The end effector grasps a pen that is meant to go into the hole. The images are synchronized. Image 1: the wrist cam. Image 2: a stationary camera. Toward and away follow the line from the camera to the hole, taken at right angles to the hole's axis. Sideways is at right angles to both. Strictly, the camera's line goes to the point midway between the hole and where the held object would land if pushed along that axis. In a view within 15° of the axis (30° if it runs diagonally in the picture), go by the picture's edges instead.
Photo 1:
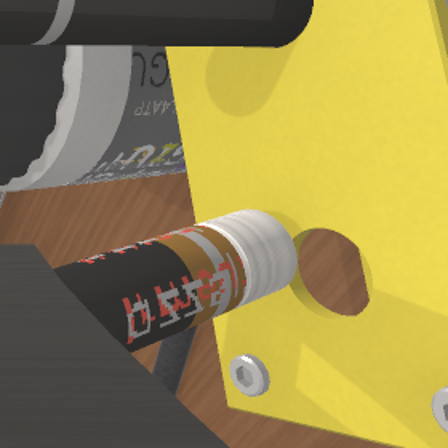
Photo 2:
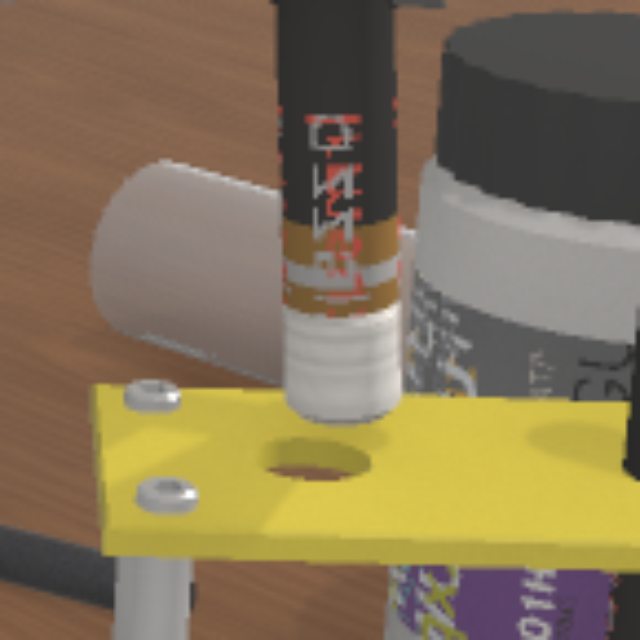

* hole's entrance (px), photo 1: [326, 273]
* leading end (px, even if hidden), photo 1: [262, 248]
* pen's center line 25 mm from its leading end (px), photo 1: [120, 300]
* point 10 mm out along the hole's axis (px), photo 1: [271, 286]
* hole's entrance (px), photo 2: [311, 458]
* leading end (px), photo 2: [343, 408]
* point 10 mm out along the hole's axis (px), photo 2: [318, 353]
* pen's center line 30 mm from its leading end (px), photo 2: [336, 92]
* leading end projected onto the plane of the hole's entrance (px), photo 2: [341, 436]
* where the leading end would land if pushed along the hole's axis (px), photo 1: [276, 245]

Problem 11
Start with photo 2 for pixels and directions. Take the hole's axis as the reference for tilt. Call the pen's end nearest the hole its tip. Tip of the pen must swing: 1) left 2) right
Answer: 1

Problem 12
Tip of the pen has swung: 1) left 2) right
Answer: 2

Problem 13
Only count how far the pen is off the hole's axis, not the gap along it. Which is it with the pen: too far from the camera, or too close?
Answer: Too far from the camera, 6.5 mm.

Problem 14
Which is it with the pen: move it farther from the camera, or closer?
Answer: Move it closer to the camera, 6.5 mm.

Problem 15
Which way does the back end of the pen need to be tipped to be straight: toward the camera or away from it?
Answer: The back end needs to be tipped away from the camera.
